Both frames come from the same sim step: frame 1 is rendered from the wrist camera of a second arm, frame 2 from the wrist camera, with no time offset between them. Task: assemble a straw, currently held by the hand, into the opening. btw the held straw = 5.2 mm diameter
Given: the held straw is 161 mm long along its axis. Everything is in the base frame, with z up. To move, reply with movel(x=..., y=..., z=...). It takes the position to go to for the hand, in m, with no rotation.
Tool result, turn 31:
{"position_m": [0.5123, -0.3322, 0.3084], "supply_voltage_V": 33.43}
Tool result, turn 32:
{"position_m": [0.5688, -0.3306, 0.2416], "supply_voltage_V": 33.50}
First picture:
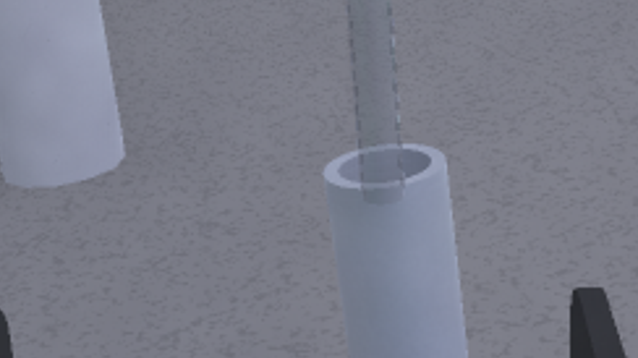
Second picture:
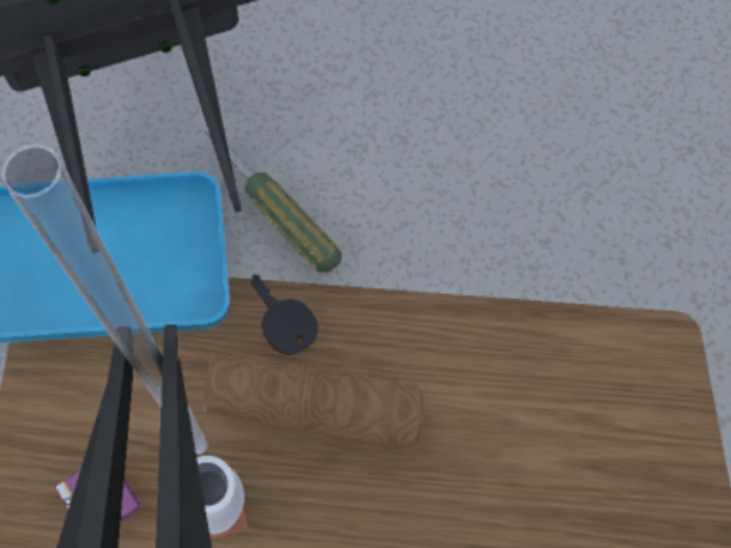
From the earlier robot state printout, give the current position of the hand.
[0.5688, -0.3306, 0.2416]

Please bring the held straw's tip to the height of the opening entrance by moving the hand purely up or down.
movel(x=0.5688, y=-0.3306, z=0.2413)

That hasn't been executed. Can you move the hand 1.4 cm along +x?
movel(x=0.5828, y=-0.3306, z=0.2416)
